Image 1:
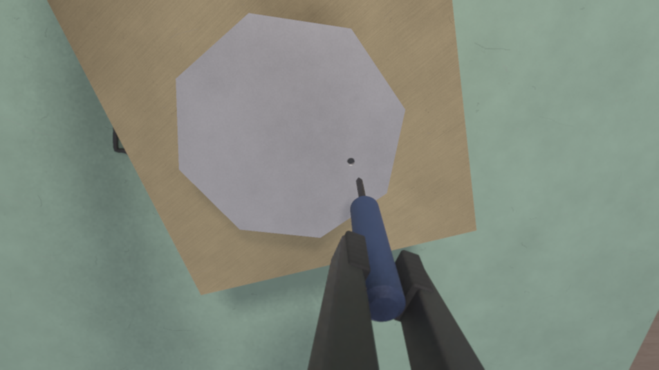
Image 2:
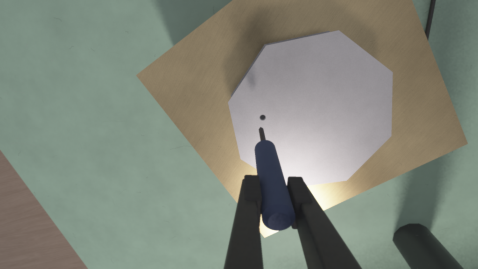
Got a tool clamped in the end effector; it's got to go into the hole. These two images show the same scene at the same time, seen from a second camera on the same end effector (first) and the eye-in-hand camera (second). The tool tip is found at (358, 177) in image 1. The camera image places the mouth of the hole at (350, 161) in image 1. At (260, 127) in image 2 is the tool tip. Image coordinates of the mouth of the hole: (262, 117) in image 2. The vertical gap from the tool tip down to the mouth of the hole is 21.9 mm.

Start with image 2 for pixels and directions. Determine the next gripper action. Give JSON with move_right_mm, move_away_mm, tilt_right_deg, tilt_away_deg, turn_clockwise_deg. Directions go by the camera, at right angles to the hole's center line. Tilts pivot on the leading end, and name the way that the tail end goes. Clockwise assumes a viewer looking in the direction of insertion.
{"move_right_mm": 2.1, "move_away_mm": 0.4, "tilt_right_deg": -3, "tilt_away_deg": 0, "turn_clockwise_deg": 0}
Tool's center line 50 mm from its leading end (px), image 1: (367, 227)
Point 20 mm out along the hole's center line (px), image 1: (354, 174)
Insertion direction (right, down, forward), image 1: [-0.03, -0.38, 0.92]
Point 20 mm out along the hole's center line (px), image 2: (263, 126)
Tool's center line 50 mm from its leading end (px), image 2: (267, 162)
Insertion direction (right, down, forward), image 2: [0.06, -0.37, 0.93]
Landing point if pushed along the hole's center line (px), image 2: (259, 117)
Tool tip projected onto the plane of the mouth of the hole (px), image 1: (354, 163)
